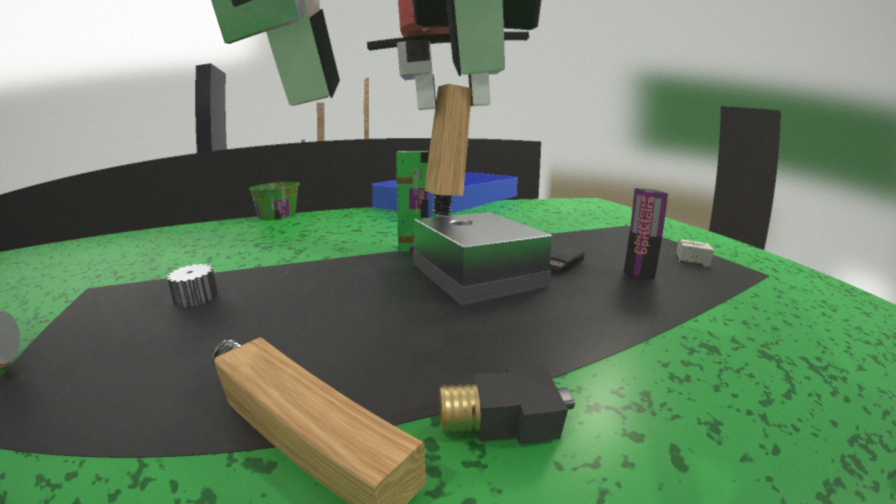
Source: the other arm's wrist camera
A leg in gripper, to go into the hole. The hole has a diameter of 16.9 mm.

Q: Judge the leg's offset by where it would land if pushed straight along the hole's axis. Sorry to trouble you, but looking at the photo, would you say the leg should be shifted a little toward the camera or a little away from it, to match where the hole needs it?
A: toward
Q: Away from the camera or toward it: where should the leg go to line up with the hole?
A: Toward it
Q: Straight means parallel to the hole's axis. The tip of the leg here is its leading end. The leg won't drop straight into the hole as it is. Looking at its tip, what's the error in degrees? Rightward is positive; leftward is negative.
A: -5°
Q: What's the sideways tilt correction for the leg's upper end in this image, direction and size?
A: Left, 5°
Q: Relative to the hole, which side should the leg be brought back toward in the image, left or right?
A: Right
